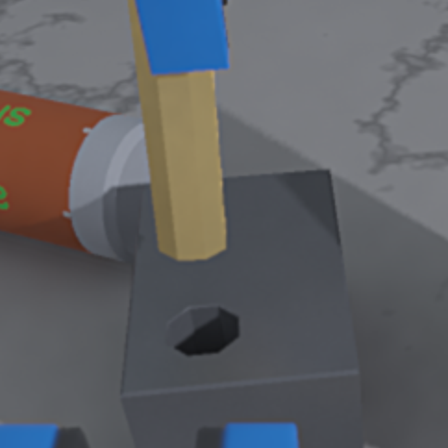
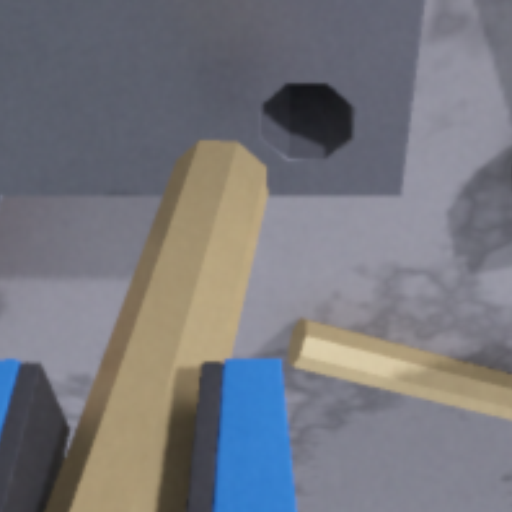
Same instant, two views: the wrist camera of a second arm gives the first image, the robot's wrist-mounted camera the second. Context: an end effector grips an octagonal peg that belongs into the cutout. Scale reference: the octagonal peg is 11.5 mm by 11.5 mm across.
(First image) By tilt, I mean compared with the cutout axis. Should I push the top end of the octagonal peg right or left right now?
Left
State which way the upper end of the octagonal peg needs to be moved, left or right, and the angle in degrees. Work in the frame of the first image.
Left, 4.8 degrees
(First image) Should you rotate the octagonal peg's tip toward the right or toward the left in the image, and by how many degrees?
Toward the right, 4.8°
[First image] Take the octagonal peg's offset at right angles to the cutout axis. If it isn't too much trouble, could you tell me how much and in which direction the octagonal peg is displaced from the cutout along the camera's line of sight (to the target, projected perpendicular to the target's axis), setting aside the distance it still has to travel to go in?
10.9 mm away from the camera
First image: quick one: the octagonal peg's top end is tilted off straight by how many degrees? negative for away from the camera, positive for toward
-5.7°
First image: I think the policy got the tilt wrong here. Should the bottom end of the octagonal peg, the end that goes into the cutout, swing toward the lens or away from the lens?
away
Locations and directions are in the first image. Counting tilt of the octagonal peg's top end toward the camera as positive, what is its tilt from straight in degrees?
-5.7°
